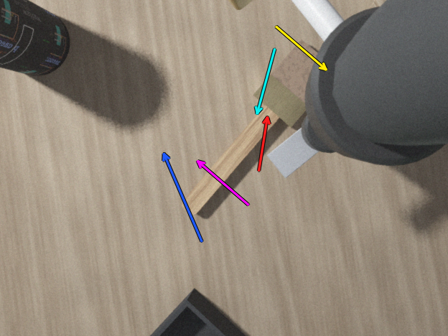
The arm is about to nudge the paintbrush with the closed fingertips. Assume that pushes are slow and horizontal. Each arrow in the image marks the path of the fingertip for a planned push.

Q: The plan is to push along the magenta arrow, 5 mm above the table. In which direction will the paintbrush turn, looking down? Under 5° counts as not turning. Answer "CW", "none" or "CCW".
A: CW
